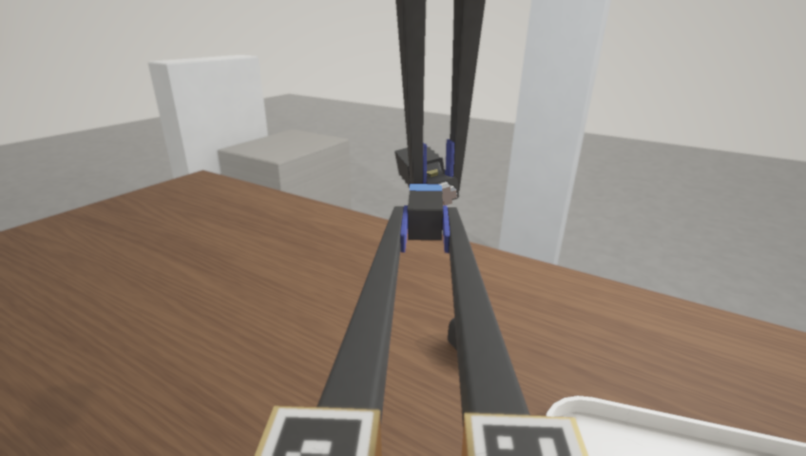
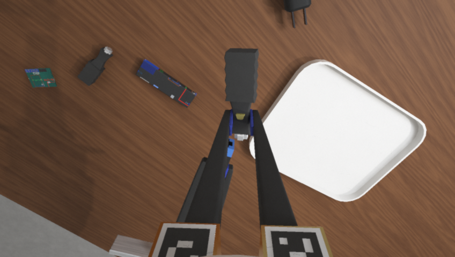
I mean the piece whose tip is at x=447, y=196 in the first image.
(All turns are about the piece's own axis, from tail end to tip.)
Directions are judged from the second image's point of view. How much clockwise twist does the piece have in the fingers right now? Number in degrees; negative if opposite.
10
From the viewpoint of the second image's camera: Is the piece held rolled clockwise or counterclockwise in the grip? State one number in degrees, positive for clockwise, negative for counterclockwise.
10
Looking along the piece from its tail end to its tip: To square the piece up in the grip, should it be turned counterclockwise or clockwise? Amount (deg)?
counterclockwise, 10°
